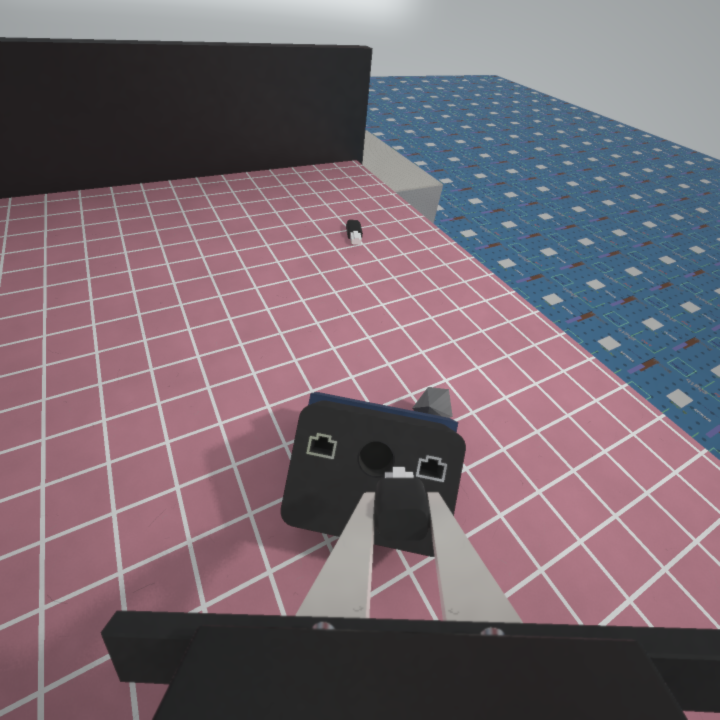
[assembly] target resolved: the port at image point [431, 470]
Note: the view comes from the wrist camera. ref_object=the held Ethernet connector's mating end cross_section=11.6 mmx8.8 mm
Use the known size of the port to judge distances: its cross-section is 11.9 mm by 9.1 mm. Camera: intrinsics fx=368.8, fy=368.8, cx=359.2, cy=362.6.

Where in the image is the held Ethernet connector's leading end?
(399, 479)
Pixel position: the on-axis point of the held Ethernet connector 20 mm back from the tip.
(400, 497)
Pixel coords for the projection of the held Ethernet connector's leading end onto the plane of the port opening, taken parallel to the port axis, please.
(395, 463)
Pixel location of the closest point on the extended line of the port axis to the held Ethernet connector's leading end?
(442, 487)
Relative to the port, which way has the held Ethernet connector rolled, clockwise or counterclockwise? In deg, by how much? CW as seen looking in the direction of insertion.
13° counterclockwise
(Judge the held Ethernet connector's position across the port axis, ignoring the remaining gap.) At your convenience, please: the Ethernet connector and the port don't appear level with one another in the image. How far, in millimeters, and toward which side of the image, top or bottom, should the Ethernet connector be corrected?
Toward the bottom, 3.0 mm
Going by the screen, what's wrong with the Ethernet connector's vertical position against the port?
It's high
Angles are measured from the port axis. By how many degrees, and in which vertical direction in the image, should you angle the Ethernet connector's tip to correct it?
3° down
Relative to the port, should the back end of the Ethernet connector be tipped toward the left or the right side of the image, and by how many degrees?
Toward the right side, 2 degrees
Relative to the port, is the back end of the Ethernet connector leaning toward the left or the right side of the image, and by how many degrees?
Toward the left side, 2 degrees
